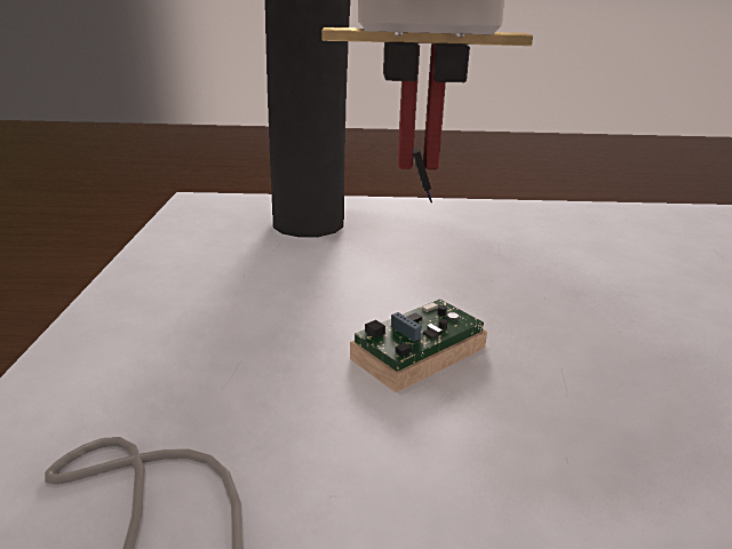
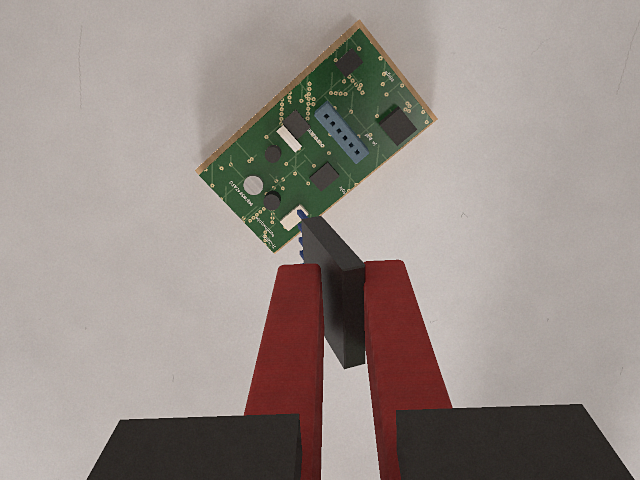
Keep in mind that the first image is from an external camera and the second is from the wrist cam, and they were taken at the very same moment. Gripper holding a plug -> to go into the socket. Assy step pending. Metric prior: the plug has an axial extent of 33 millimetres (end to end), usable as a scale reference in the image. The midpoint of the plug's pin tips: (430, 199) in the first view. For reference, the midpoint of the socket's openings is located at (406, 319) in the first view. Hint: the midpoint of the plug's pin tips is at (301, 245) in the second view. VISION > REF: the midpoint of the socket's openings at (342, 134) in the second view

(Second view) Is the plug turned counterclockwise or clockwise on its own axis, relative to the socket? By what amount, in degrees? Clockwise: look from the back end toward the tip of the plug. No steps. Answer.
clockwise, 38°
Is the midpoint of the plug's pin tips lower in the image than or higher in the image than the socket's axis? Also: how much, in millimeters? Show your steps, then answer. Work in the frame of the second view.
Tip at (301, 245), socket at (342, 134)
Gap along the axis ≈ 82.4 mm
Pushed straight in, it lands at (311, 168)
Its miss has a component of 34.5 px down in the image
Scale that way ≈ 2.66 px/mm
Offset = 34.5 / 2.66 = 13.0 mm
=> lower, 13.0 mm
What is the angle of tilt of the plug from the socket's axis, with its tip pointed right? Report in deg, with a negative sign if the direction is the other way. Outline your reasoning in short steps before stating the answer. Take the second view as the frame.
Tip at (301, 245)
30 mm back along its center line: (348, 310)
If it were straight, that would be at (293, 302)
The difference has a component of 54.5 px right
At about 5.34 px/mm, that's 54.5 / 5.34 = 10.2 mm
Its back end leans asin(10.2 / 30) = 20° that way, so its tip points left
=> -20
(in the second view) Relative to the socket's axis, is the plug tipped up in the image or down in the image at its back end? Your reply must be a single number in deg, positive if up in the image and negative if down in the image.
-5
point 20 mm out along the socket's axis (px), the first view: (407, 294)
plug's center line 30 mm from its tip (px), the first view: (416, 155)
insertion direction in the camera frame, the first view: [-0.02, 0.90, 0.44]
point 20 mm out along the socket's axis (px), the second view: (343, 144)
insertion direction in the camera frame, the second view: [0.01, -0.34, 0.94]
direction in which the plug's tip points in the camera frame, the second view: [-0.33, -0.40, 0.86]
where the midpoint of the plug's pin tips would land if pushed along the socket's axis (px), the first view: (422, 311)
